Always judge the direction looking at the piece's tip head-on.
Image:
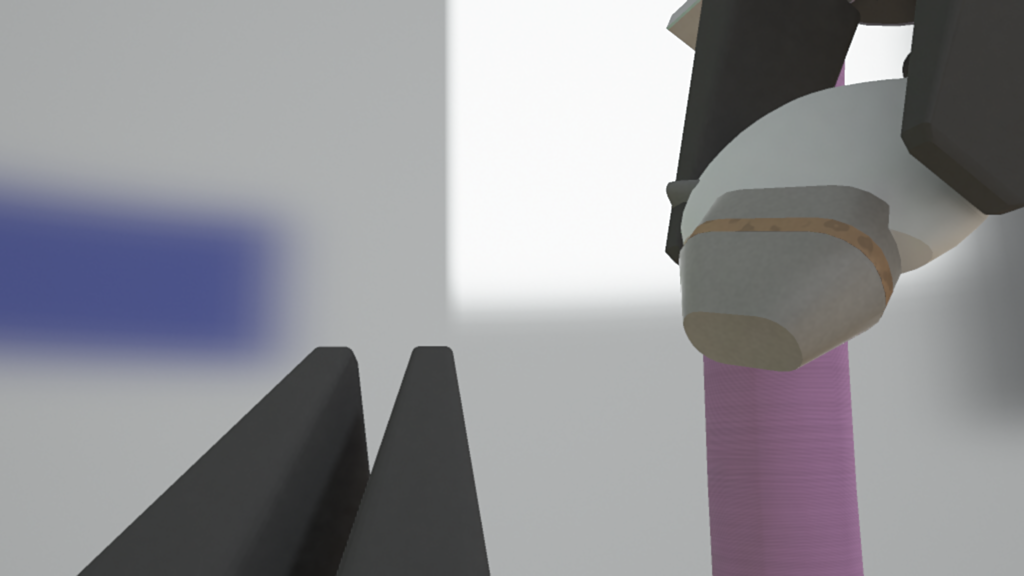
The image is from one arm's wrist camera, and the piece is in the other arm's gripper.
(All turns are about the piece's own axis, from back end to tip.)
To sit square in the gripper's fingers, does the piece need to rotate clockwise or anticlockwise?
anticlockwise

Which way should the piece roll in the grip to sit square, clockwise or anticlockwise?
anticlockwise

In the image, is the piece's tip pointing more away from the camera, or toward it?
toward
